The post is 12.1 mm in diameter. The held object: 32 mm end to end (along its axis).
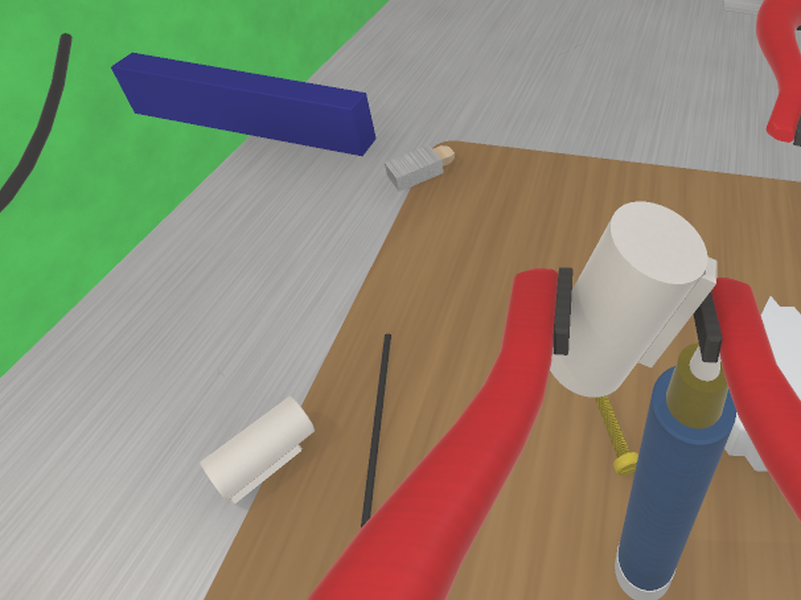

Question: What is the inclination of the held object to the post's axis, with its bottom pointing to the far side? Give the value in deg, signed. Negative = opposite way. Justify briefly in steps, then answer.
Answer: If it were straight, the held object would be seen about 32° from end-on
It's seen about 37° from end-on
Its tail end leans 37 - 32 = 5° to the far side, so its bottom points to the near side
Final answer: -5
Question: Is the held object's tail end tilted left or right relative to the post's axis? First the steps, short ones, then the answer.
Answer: Bottom at (585, 356)
30 mm back along its center line: (653, 250)
If it were straight, that would be at (594, 244)
The difference has a component of 57.5 px right
At about 6.71 px/mm, that's 57.5 / 6.71 = 8.6 mm
Its tail end leans asin(8.6 / 30) = 17° that way, so its bottom points left
Final answer: right
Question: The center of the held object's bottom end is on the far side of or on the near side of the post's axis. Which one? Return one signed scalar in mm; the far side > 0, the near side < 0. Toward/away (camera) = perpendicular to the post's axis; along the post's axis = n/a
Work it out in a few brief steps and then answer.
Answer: Bottom at (585, 356), post at (712, 341)
Gap along the axis ≈ 3.5 mm
Pushed straight on, it lands at (584, 367)
Its miss has a component of 55.4 px to the near side
Scale that way ≈ 4.69 px/mm
Offset = 55.4 / 4.69 = 11.8 mm
Final answer: -11.8
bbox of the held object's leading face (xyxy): [544, 318, 626, 398]
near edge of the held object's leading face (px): (575, 394)
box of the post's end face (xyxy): [702, 333, 722, 350]
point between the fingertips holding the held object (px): (631, 281)
